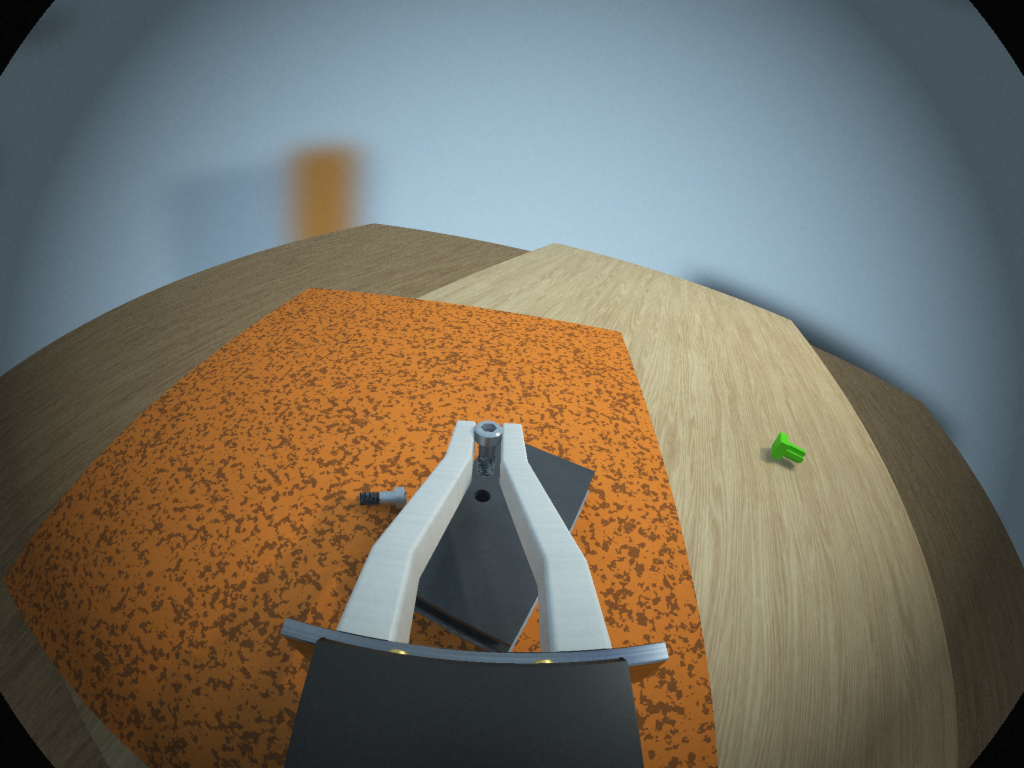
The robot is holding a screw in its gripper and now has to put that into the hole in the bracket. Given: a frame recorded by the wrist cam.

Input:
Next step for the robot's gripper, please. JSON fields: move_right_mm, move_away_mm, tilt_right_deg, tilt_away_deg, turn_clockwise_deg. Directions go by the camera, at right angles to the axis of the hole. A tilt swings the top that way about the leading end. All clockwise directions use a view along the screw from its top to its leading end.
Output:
{"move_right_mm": 0.0, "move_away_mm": -1.5, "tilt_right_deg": 2, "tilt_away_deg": -5, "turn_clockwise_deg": 0}
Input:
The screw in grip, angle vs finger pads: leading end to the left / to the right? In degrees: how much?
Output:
2° left
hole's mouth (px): (482, 495)
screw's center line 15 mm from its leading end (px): (487, 447)
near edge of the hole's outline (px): (481, 502)
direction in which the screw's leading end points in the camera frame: [-0.10, 0.88, 0.47]
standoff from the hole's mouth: 16.6 mm
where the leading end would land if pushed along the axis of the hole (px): (482, 493)
